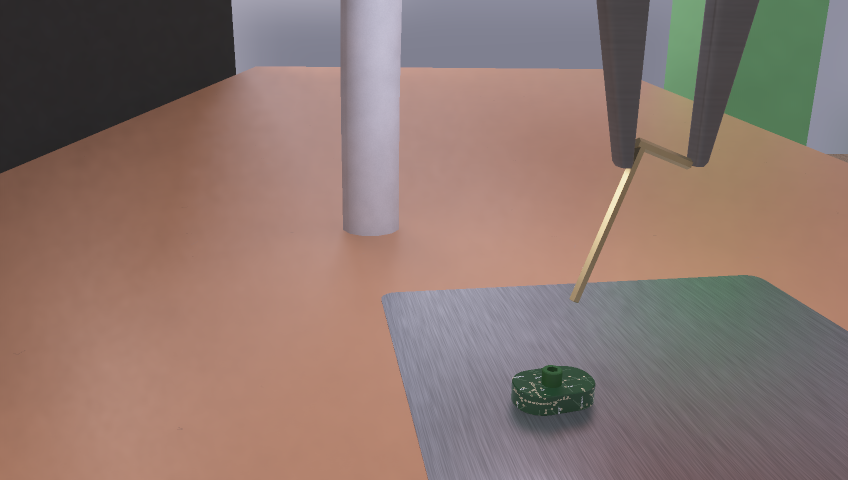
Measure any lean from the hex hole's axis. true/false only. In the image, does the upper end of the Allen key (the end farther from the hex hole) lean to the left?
false
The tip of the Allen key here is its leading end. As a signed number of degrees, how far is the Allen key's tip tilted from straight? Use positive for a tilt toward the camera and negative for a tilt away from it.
+12°
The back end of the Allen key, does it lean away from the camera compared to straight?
Yes
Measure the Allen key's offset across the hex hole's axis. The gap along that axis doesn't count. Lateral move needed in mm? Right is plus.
-6.7 mm
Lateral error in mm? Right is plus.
6.7 mm
